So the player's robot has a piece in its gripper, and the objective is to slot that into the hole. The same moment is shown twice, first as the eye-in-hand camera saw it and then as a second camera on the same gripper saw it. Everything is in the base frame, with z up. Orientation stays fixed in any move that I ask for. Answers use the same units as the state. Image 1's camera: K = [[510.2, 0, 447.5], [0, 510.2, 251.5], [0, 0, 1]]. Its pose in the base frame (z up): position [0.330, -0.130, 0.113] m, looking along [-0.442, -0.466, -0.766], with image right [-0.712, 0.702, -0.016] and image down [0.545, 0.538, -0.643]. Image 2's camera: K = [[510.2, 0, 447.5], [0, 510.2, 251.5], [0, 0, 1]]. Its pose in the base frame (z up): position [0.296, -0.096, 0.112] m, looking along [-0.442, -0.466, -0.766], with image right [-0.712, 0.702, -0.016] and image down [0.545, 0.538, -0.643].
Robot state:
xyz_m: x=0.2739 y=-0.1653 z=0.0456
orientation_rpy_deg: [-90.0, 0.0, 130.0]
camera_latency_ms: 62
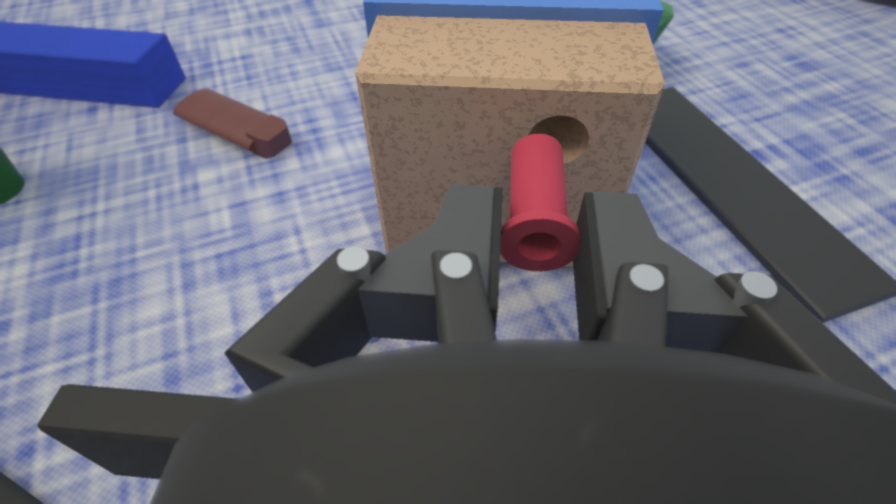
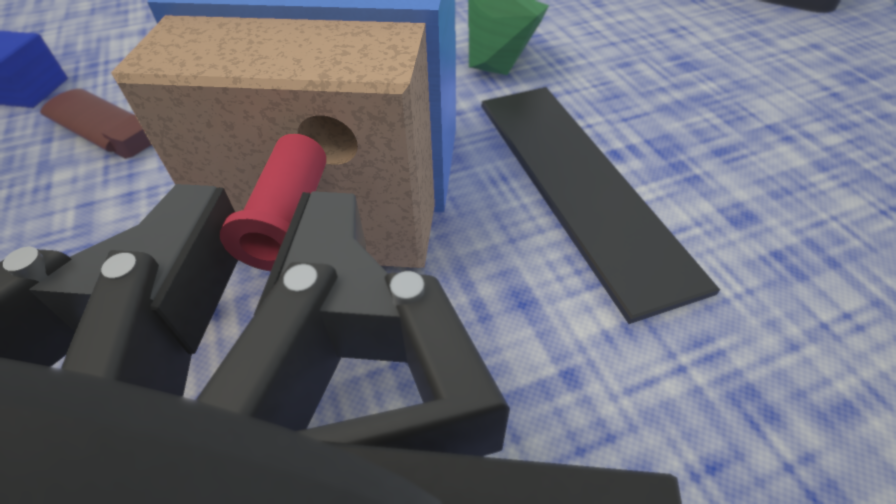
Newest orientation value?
[-90.0, 0.0, 130.0]
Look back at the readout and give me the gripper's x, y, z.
x=0.2739 y=-0.1653 z=0.0456
